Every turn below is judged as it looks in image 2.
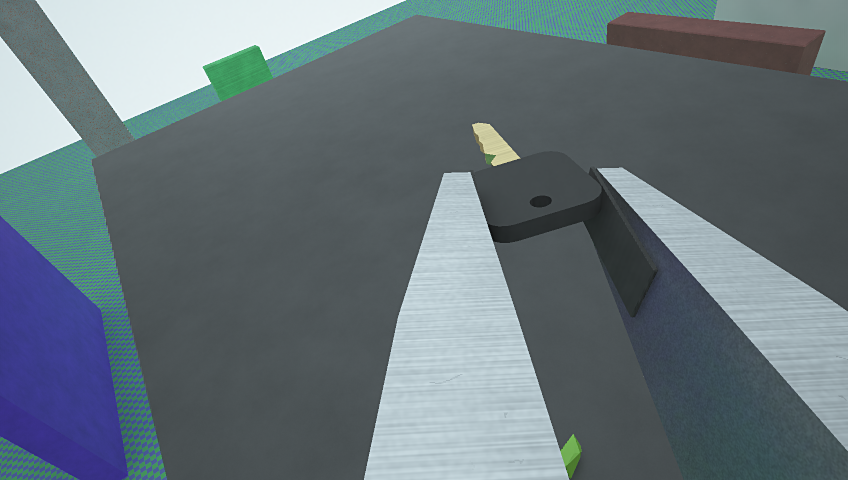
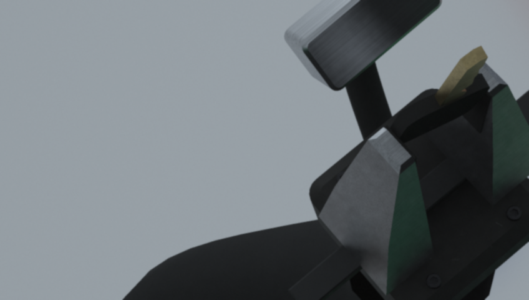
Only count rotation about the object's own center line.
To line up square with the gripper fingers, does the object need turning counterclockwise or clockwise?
counterclockwise
